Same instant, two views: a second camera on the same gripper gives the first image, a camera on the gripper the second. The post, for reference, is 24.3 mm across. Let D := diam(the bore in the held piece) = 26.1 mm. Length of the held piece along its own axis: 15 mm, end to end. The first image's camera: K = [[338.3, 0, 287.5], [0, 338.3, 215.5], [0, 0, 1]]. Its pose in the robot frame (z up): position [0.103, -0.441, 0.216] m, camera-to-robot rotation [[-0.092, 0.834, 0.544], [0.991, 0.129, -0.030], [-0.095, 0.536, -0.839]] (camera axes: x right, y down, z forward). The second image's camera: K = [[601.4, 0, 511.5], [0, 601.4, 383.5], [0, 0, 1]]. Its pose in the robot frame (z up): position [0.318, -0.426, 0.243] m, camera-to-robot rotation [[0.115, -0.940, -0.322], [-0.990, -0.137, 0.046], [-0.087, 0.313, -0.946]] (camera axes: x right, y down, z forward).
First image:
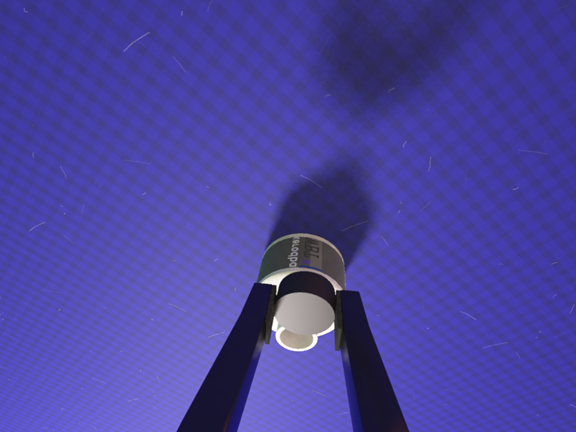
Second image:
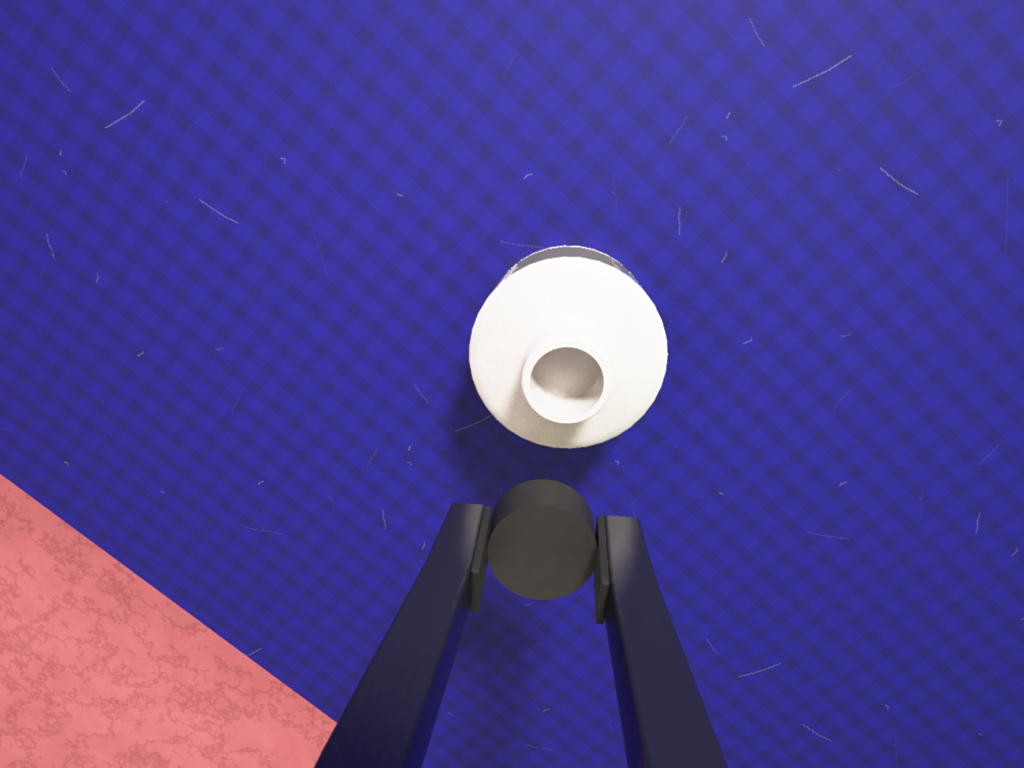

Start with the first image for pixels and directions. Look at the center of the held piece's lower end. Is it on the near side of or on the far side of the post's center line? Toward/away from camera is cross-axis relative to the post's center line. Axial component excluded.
Near side

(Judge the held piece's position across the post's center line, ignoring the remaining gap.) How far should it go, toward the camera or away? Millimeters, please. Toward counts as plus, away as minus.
-41 mm

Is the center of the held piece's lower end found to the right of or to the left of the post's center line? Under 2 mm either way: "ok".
Right
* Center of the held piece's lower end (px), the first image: (306,292)
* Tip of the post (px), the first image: (296,338)
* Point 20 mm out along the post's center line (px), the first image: (293,370)
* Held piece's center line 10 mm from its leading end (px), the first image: (304,307)
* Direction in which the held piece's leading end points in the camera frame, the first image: [0.13, -0.53, 0.83]
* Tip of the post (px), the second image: (566,382)
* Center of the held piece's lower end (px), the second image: (542,524)
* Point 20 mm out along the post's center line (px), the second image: (566,409)
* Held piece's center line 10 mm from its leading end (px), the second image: (542,544)
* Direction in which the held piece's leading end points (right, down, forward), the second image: [0.05, -0.31, 0.95]
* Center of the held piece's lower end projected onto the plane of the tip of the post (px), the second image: (542,517)
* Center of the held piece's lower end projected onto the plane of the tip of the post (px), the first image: (306,286)

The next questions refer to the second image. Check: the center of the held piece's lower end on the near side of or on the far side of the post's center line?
Far side
